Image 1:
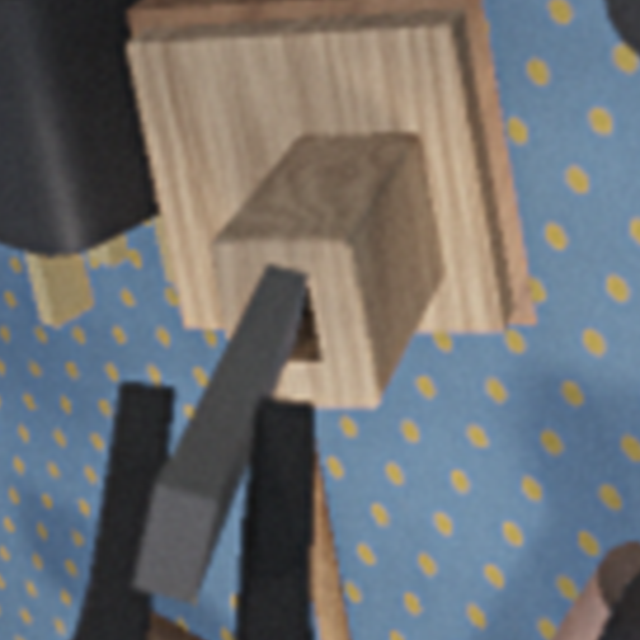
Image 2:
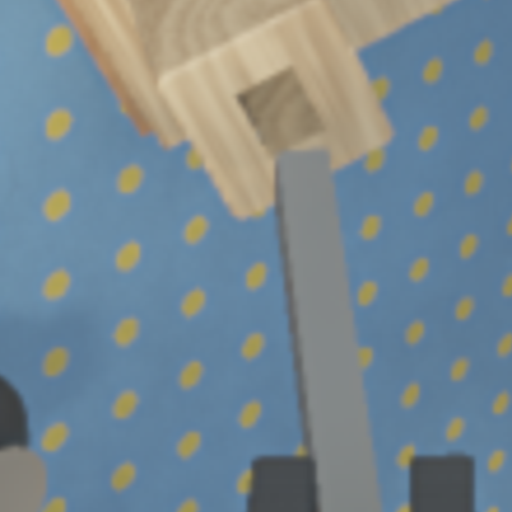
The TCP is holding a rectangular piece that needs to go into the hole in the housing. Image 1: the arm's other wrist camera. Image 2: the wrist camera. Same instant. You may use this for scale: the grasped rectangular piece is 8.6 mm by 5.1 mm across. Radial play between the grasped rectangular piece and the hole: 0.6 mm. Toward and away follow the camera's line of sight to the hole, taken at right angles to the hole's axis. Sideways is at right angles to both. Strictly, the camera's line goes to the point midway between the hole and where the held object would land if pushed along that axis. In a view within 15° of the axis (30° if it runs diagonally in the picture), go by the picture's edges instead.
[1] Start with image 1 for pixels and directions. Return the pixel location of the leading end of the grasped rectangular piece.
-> [280, 303]
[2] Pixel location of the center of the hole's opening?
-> [292, 324]
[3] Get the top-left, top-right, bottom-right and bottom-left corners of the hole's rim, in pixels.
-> [260, 286], [309, 287], [324, 362], [275, 361]
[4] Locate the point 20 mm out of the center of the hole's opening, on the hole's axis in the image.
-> [229, 419]
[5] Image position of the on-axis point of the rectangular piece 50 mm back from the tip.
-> [201, 485]
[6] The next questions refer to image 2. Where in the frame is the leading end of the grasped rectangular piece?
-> [300, 174]
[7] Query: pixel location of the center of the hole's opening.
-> [281, 112]
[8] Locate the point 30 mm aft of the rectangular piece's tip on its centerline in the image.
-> [339, 467]
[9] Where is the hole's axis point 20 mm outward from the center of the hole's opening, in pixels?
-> [341, 252]
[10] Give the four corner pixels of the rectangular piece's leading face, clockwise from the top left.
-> [276, 152], [328, 147], [324, 196], [273, 201]
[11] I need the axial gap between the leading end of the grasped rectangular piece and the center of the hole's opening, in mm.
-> 4 mm
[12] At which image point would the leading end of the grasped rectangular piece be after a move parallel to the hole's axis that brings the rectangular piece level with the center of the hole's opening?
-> [289, 149]
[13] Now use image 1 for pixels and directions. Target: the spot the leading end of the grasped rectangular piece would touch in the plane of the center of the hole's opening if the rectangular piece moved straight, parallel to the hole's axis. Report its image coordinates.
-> [292, 286]
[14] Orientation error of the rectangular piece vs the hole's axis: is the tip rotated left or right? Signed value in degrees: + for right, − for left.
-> -3.9
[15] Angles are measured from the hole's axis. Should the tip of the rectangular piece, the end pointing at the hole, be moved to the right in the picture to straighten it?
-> Yes
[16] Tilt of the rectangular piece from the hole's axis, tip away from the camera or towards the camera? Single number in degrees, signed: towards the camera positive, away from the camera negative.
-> -17.0
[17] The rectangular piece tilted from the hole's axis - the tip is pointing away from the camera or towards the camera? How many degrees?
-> away, 17.0°
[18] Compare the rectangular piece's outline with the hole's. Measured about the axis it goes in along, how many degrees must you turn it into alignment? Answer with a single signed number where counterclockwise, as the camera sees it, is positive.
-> +20.3 degrees
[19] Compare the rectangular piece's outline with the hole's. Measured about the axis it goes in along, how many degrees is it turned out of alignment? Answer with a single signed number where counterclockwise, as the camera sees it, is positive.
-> -20.3 degrees
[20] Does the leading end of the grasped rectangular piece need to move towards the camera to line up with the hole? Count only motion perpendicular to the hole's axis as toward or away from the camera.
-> no
